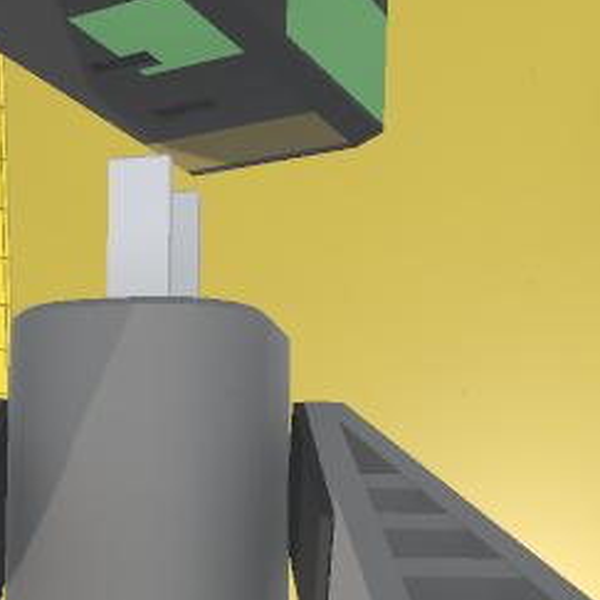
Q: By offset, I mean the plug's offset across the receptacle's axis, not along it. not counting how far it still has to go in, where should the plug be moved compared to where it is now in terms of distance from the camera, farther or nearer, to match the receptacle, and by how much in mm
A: farther, 1.6 mm
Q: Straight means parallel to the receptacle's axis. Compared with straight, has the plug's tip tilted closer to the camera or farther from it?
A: Closer to the camera.
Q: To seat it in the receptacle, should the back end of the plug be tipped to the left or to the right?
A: left
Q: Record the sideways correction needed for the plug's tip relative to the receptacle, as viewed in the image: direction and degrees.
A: Right, 2.5°
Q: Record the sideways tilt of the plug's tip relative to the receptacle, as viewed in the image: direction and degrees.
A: Left, 2.5°
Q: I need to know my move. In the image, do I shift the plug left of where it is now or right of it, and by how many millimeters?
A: Left of it, 0.8 mm
